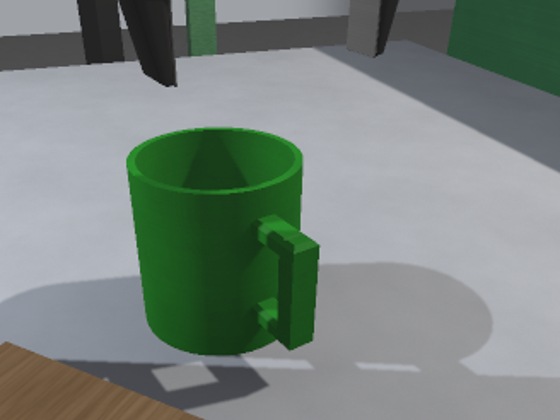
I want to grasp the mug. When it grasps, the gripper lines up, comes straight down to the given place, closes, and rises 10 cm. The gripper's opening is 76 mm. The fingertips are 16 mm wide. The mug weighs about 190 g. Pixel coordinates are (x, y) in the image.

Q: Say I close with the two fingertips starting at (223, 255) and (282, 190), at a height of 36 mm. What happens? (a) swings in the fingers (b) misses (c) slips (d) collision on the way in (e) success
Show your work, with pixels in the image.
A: Way in: clear.
The fingers overlap it by 44 mm from their tips.
Width at the pads: 6 mm
Once gripped, the pads press on it head-on.
Weight: about 190 g
Center of mass: (225, 254), 38 mm horizontally from the middle of where it's gripped
The pads can hold that.
Answer: e
